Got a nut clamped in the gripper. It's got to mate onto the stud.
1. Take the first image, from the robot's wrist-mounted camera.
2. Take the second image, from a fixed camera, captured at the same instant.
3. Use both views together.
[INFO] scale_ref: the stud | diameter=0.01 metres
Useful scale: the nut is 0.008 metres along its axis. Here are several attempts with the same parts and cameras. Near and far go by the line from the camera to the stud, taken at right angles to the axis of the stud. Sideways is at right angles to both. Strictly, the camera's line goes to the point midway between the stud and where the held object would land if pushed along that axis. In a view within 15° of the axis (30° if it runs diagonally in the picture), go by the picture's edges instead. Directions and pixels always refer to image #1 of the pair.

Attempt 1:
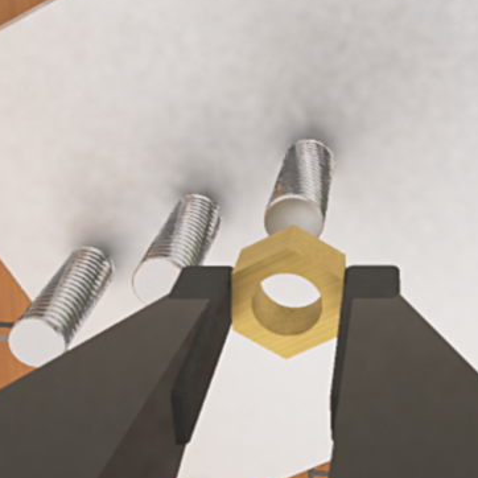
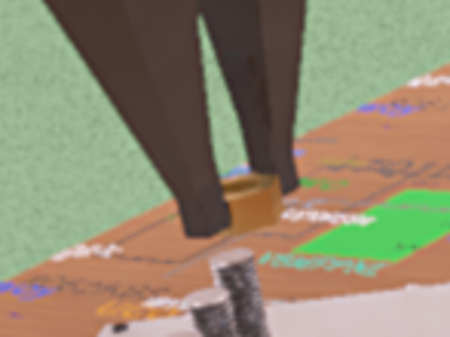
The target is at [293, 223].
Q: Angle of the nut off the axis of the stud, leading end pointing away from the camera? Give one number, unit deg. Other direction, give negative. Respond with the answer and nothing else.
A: 0.0
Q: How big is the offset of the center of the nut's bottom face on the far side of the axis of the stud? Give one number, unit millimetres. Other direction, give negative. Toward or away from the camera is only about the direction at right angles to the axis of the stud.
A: 5
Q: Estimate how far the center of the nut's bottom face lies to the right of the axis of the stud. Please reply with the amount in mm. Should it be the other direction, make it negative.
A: 2
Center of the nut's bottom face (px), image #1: [293, 277]
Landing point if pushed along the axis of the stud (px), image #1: [298, 255]
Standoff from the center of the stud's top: 8 mm

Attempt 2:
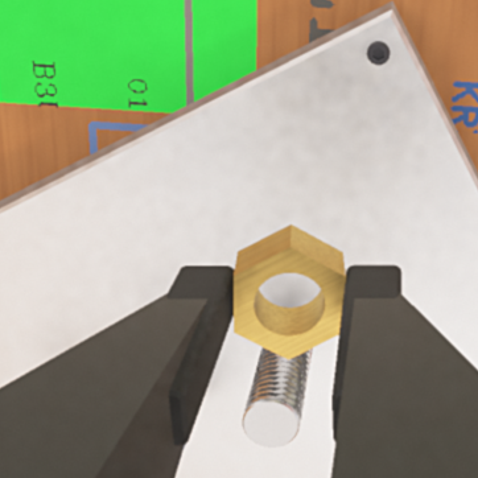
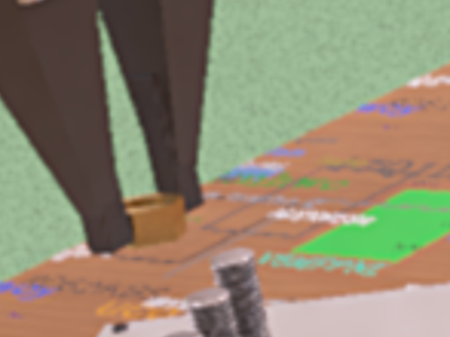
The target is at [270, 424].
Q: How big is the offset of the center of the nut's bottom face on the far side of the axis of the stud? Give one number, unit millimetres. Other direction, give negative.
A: -28
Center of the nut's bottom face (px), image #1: [290, 278]
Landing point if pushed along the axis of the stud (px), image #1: [291, 275]
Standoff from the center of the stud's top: 1 mm

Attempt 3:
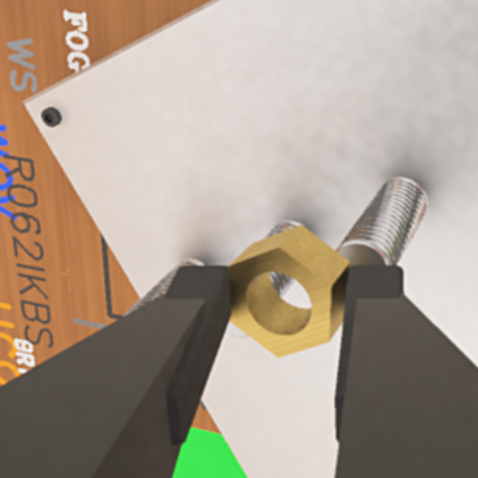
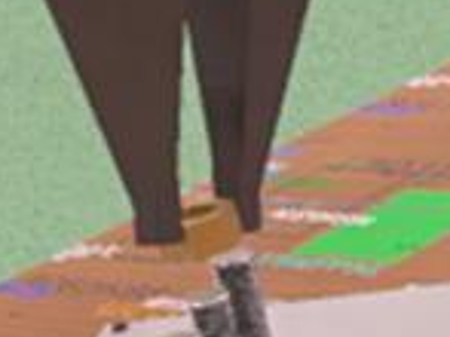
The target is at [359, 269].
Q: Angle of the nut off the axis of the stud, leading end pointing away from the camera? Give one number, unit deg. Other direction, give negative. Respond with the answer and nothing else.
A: 0.0
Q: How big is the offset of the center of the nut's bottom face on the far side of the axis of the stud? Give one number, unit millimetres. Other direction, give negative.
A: 4
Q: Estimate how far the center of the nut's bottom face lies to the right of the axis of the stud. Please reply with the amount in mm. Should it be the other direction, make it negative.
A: -7
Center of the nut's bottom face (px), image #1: [300, 278]
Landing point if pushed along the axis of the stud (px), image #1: [311, 264]
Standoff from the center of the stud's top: 5 mm

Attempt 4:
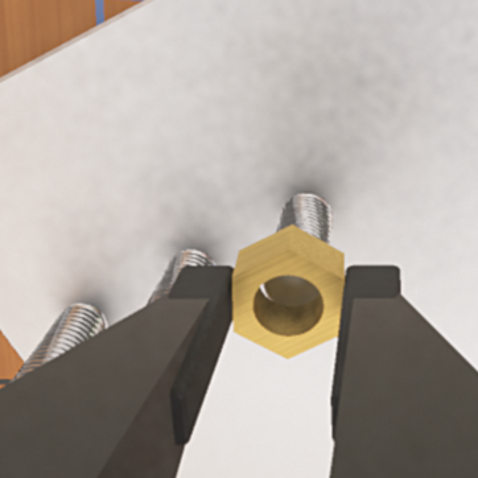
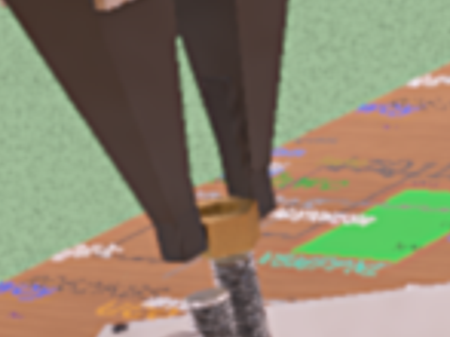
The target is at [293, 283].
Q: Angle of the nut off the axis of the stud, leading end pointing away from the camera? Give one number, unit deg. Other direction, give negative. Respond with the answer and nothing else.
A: -2.6
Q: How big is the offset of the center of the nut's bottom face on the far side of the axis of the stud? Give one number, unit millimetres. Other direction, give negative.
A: -2
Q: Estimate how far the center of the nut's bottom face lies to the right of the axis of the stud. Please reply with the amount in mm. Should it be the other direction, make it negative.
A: 0
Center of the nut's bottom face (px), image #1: [291, 277]
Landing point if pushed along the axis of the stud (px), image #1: [293, 271]
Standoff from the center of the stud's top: 2 mm

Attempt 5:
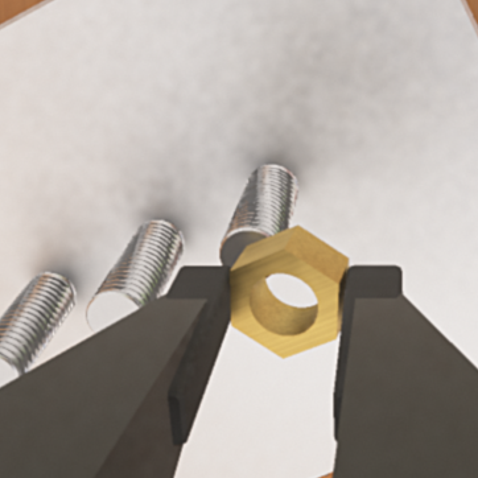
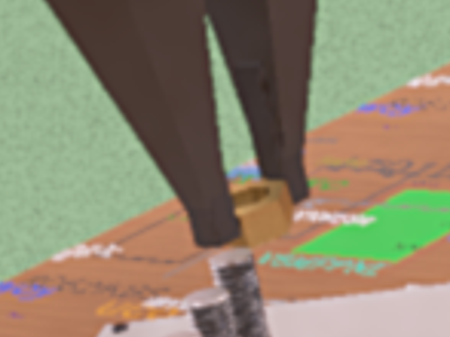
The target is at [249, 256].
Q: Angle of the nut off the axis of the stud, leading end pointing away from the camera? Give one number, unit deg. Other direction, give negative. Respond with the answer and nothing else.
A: -2.4
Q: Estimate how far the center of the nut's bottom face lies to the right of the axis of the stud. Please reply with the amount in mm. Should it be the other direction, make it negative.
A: 8
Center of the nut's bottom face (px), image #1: [297, 277]
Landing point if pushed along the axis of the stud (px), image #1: [299, 268]
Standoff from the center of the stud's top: 3 mm

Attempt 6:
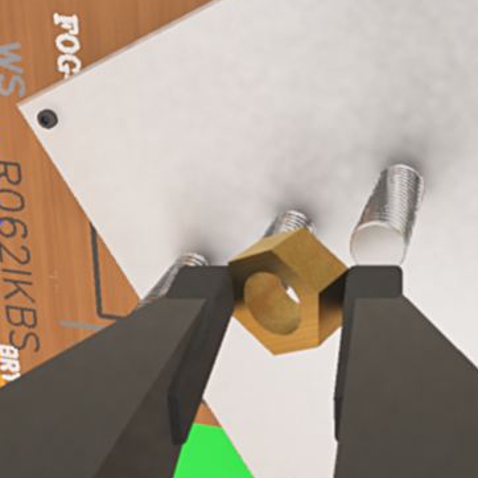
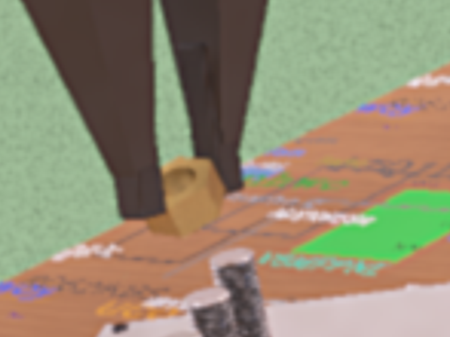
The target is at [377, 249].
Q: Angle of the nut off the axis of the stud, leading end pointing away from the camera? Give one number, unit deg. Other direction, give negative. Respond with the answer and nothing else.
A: -10.4
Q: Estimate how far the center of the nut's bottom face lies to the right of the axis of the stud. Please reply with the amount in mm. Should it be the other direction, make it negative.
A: -9
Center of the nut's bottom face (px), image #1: [305, 278]
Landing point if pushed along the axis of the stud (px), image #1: [324, 241]
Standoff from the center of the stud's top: 13 mm
